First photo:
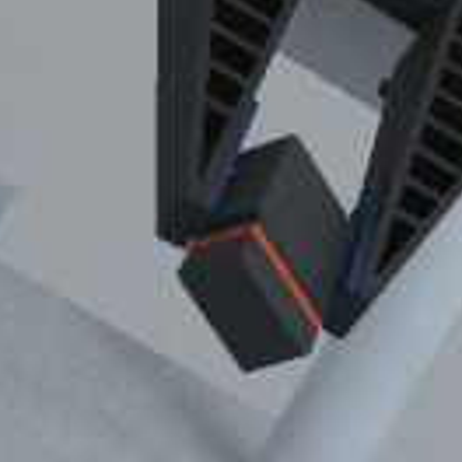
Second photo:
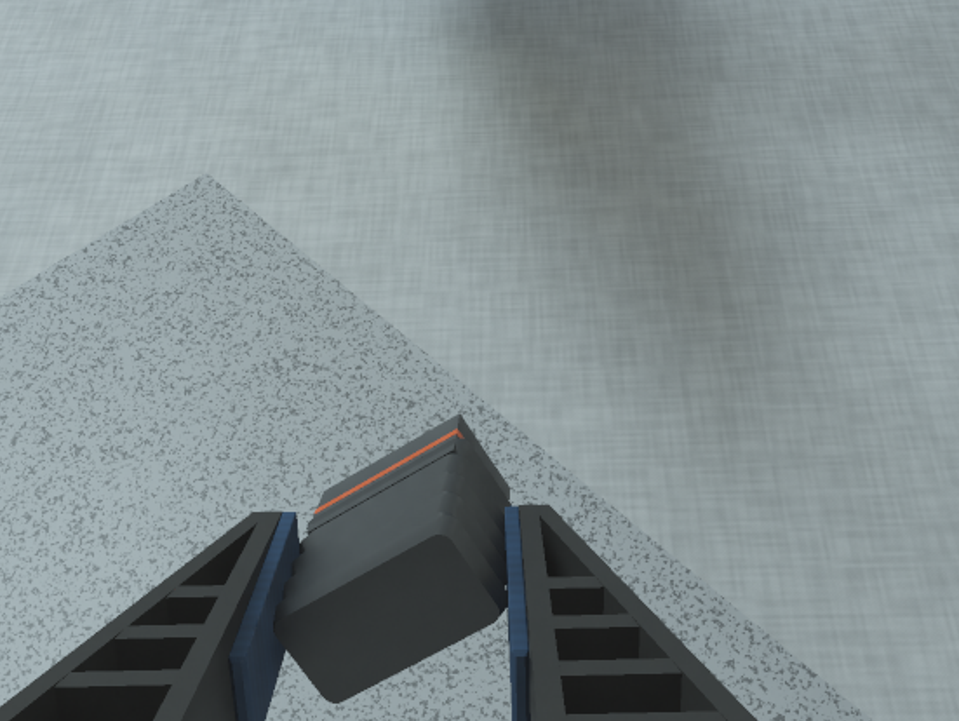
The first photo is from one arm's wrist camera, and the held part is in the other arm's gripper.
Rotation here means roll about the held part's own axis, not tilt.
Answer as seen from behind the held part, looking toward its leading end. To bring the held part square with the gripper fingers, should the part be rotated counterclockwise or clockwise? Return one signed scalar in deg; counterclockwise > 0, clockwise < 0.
-30
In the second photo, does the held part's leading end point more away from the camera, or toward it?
away
